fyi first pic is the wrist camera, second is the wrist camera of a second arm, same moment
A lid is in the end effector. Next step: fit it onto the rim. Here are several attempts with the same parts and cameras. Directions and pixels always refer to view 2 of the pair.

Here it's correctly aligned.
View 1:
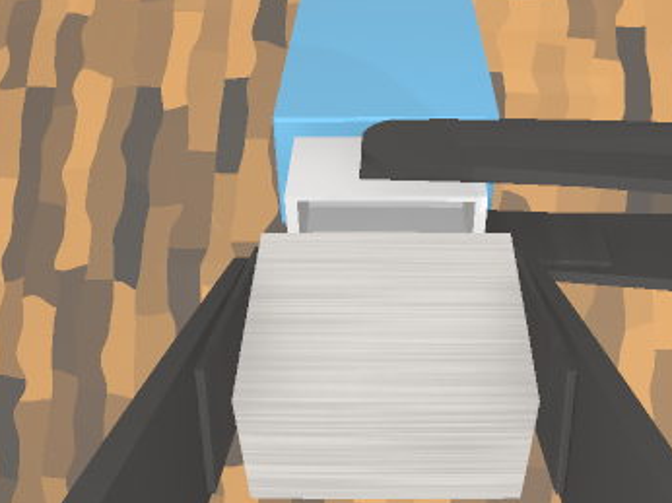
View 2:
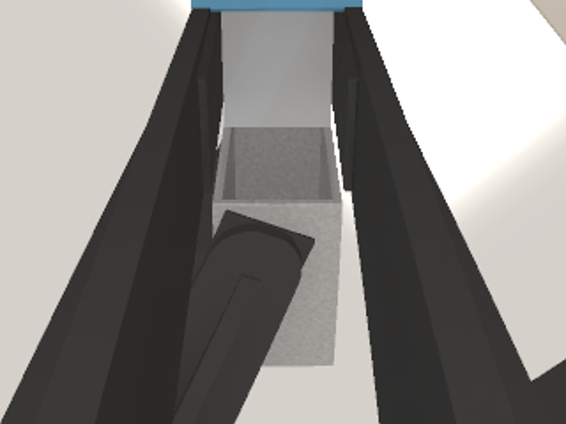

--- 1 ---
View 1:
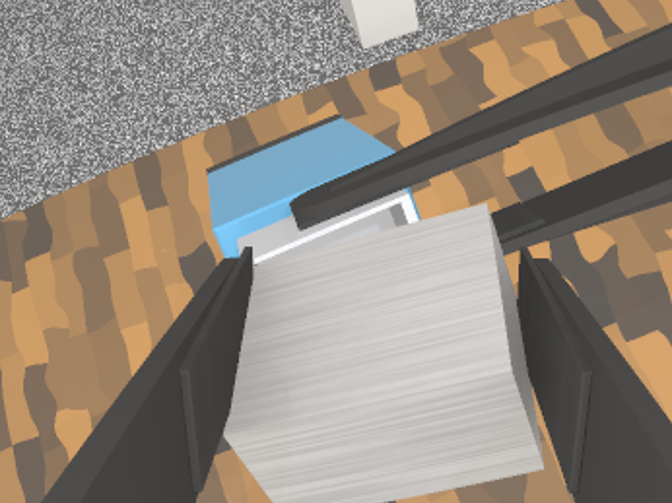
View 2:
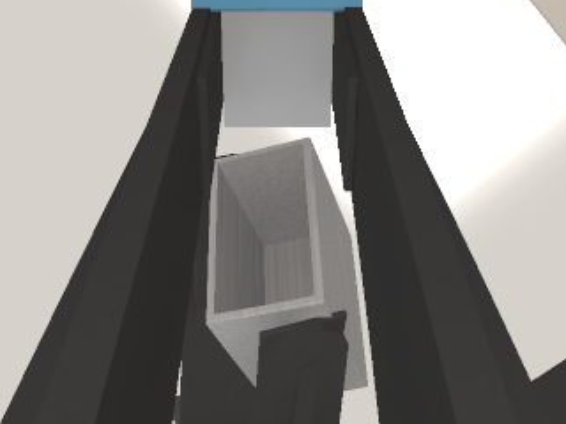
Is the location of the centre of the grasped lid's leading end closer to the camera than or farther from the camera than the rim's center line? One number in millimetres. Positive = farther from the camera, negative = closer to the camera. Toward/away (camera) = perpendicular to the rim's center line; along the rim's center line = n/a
-4.3

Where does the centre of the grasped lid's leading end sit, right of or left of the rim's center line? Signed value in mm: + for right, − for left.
-2.7

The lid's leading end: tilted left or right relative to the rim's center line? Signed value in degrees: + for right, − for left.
-18

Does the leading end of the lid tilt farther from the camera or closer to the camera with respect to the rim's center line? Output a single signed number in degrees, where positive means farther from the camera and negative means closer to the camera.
-19

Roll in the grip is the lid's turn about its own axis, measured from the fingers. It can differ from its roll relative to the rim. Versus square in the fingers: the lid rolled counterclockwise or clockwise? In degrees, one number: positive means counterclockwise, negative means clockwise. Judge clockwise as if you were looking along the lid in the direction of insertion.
19

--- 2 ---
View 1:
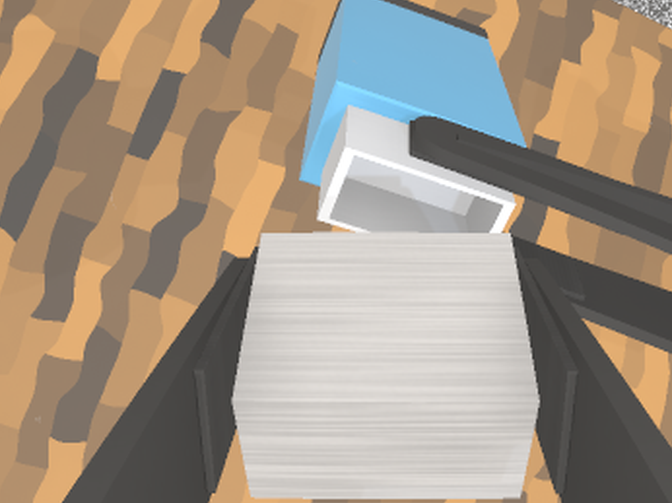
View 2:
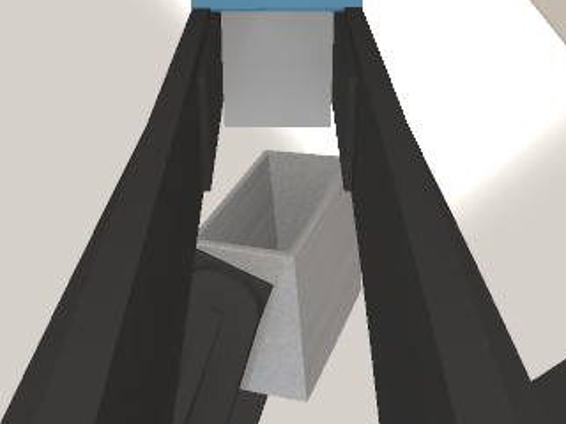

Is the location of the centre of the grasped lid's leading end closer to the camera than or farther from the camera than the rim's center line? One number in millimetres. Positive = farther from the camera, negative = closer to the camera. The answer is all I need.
5.9

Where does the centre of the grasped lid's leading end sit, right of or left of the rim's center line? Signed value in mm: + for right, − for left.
0.0

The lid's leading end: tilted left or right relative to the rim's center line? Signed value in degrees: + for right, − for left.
-5

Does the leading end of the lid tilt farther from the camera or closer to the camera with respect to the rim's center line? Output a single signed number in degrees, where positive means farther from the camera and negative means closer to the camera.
1

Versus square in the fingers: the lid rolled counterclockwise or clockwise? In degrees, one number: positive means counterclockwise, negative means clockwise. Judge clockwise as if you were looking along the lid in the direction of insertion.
0

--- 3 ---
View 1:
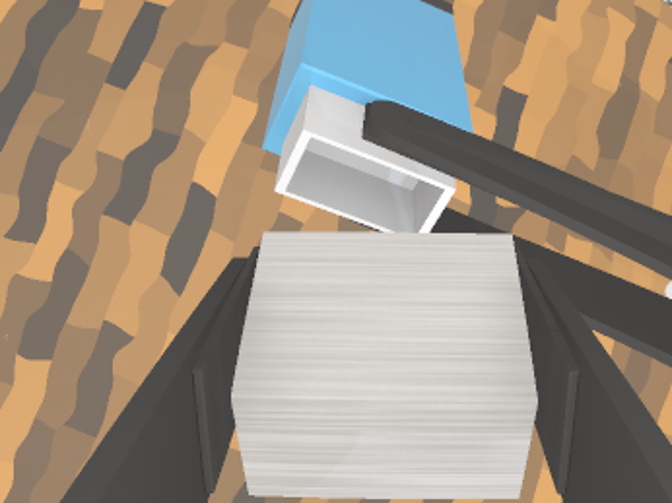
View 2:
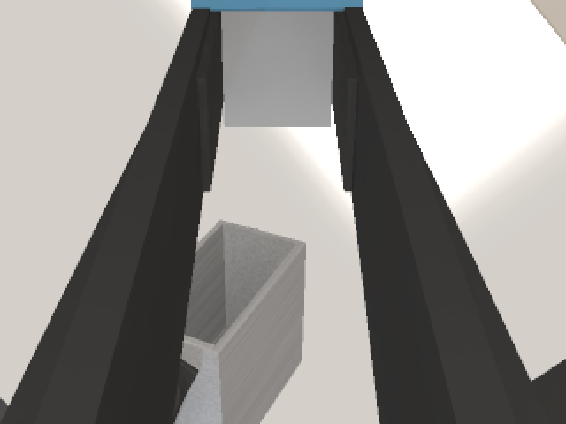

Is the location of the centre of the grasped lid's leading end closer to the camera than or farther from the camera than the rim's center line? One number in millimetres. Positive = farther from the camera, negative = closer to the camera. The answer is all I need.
0.6

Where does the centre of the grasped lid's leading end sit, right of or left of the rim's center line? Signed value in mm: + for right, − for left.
-10.5

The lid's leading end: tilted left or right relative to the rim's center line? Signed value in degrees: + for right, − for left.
0

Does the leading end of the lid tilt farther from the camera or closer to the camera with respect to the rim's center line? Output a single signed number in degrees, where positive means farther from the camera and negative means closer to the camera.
-1

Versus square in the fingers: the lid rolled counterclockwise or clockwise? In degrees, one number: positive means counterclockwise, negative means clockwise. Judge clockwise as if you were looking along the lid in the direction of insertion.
0
